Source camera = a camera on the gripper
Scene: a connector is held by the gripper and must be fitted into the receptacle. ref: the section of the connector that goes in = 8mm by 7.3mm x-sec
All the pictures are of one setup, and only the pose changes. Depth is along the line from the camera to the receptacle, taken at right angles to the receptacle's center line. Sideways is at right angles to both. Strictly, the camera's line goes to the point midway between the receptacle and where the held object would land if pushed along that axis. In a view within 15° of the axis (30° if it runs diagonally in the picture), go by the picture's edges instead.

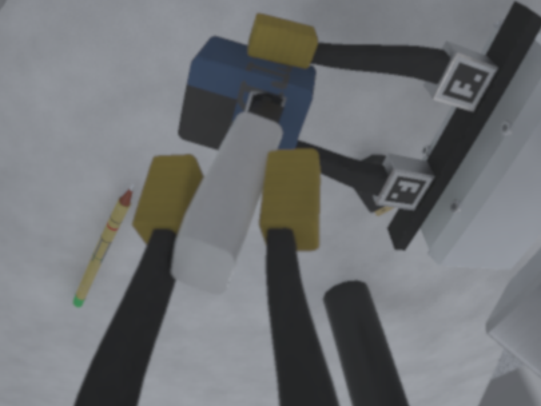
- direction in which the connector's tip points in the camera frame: [0.07, -0.61, 0.79]
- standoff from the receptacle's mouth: 4.6 mm

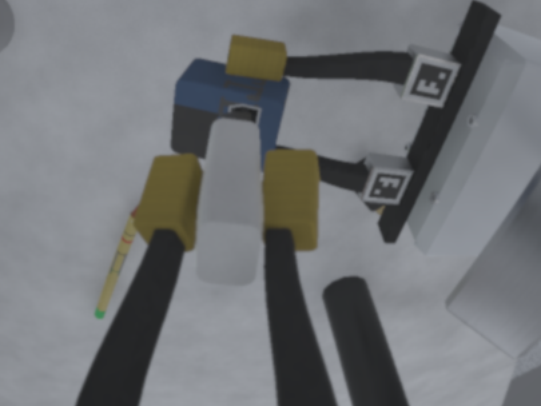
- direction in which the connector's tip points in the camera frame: [-0.21, -0.52, 0.83]
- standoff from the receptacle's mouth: 15.4 mm

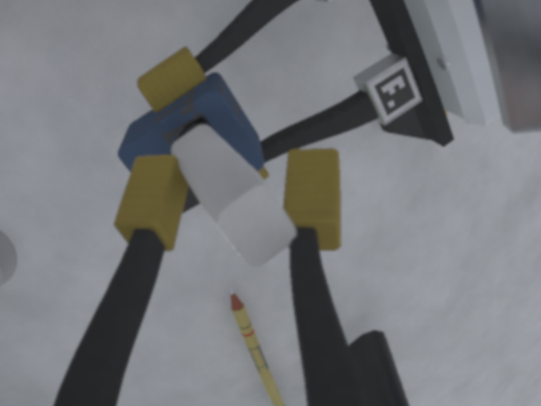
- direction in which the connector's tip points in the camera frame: [-0.53, -0.34, 0.78]
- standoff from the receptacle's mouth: 1.2 mm

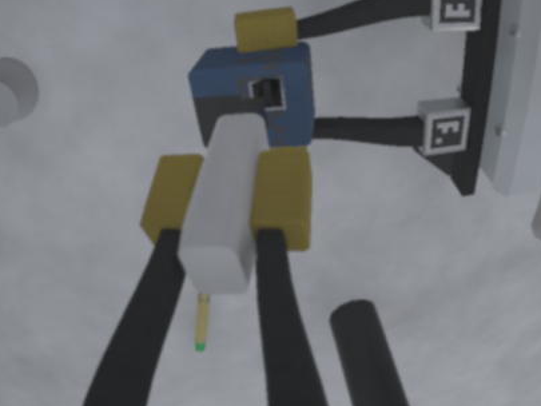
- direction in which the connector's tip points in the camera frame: [-0.05, -0.65, 0.76]
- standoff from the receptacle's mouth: 10.8 mm

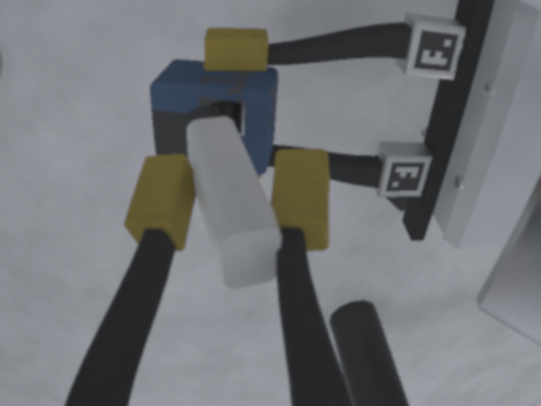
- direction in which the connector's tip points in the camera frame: [-0.42, -0.57, 0.71]
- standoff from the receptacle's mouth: 4.9 mm

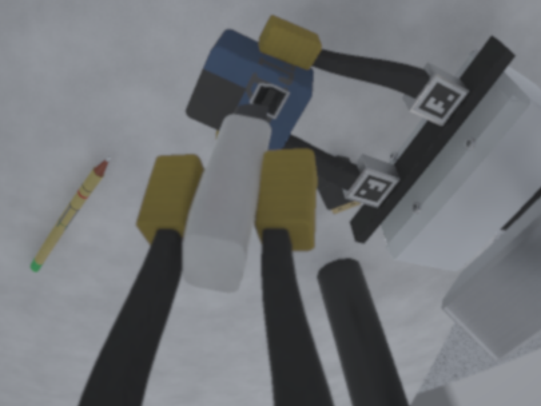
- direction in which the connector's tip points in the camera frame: [-0.05, -0.59, 0.80]
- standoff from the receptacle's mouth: 20.0 mm
